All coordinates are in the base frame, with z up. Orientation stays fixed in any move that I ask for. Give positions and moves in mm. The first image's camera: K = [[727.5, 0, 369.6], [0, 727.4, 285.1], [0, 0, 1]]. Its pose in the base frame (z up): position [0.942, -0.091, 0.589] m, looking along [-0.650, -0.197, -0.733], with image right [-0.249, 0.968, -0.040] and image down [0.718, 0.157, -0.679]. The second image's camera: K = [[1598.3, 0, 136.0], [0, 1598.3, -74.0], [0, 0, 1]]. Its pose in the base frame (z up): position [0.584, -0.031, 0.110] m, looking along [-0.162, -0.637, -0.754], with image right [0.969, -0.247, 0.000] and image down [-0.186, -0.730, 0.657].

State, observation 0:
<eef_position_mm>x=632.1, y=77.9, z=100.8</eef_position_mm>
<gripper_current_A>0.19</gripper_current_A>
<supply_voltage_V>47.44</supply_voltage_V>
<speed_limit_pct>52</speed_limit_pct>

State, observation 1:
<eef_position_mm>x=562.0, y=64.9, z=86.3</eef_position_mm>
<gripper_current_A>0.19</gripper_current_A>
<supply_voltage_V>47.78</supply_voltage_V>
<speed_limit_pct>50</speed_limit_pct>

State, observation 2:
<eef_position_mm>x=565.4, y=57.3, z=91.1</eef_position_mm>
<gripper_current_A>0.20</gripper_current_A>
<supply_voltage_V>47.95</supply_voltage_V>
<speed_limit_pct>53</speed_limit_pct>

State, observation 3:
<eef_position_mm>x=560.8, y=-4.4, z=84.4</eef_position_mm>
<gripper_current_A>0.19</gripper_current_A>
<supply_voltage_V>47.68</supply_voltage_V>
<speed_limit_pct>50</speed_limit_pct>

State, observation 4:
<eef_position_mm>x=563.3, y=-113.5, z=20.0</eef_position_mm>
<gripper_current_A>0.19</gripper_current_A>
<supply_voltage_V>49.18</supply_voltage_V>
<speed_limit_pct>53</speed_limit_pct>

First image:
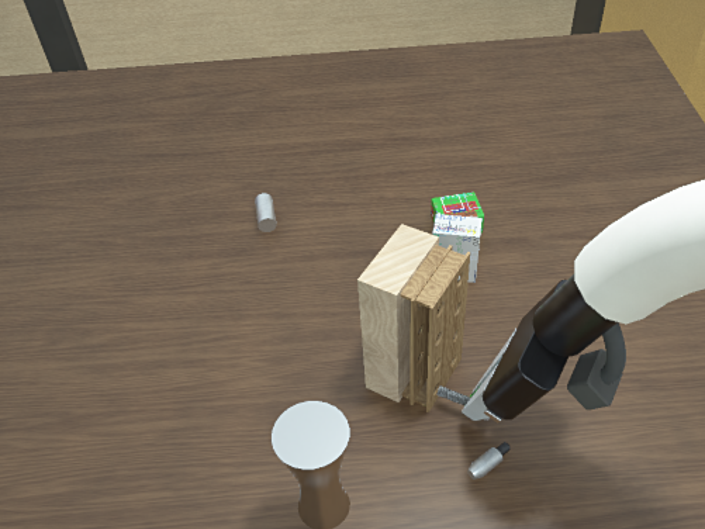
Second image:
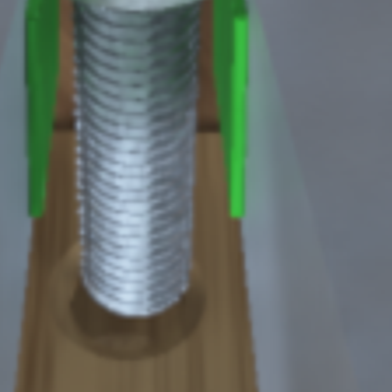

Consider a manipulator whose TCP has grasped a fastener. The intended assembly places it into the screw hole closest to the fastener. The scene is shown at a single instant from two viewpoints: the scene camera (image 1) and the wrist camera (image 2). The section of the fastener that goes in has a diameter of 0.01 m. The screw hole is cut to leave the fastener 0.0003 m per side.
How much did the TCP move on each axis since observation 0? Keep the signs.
x=-68.8, y=-191.4, z=-80.8
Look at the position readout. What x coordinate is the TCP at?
563.3
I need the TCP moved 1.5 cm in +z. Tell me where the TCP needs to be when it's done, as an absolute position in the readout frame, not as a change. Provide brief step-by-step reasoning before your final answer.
Now at x=563.3, y=-113.5, z=20.0
Move by x=0.0, y=0.0, z=15.0
x: 563.3 + 0.0 = 563.3
y: -113.5 + 0.0 = -113.5
z: 20.0 + 15.0 = 35.0
Answer: x=563.3, y=-113.5, z=35.0
